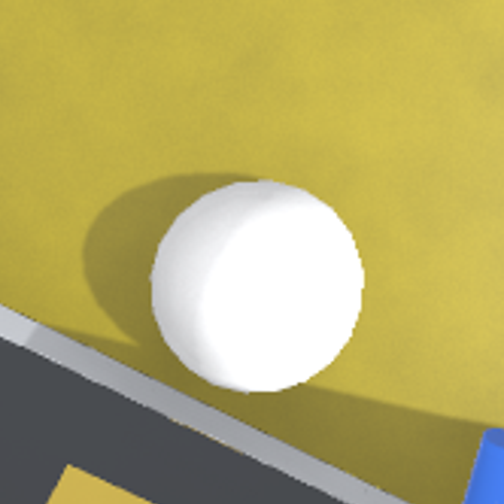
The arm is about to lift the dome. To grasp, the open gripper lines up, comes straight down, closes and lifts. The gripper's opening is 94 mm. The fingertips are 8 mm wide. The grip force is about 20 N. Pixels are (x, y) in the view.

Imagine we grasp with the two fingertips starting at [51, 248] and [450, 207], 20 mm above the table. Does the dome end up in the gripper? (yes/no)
no
